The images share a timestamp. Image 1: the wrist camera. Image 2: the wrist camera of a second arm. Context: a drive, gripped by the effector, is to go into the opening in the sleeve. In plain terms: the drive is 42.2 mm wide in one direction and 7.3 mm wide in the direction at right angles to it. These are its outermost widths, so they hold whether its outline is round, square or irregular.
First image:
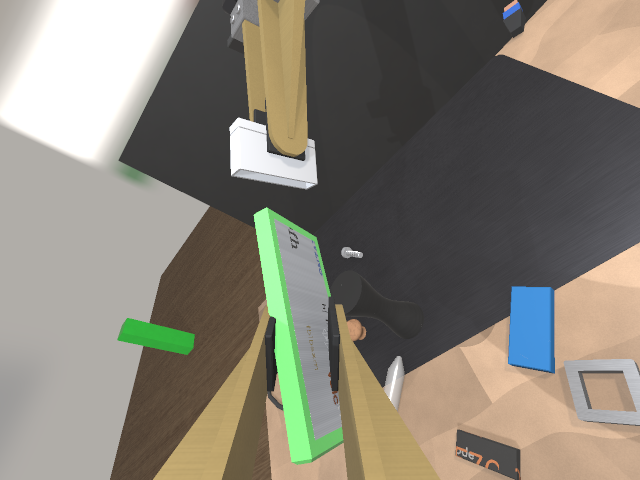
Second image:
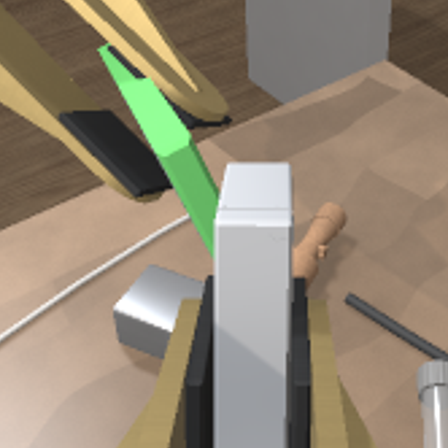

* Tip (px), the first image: (288,225)
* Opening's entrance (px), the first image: (277,180)
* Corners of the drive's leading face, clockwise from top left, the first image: (257,212), (266,207), (313,235), (305,239)
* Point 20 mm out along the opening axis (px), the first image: (278,217)
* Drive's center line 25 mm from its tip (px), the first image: (297,273)
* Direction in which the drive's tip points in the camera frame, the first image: [-0.22, -0.87, 0.43]
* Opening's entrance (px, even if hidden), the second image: (257,291)
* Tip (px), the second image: (220,232)
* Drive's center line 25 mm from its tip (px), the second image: (191,186)
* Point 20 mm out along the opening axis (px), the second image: (260,244)
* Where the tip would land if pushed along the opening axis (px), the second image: (209,290)
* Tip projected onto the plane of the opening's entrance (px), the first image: (285,174)

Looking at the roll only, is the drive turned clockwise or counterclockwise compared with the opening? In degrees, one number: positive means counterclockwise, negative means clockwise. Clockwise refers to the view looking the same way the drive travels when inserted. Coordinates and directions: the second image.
-25

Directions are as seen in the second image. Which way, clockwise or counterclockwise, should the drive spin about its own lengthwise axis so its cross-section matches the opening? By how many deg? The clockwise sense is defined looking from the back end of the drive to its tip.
25° counterclockwise

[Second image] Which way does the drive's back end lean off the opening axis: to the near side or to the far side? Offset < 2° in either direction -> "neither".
neither

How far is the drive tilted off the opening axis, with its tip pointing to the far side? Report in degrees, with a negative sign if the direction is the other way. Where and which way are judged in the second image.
1

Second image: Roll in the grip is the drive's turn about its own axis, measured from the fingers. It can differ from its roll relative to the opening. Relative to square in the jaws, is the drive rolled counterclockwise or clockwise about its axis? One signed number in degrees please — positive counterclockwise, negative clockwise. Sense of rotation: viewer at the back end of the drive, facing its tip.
31

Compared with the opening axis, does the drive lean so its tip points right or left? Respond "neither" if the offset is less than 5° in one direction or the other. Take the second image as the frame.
Right

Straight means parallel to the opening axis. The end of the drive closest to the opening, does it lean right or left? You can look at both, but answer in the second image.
It leans right.
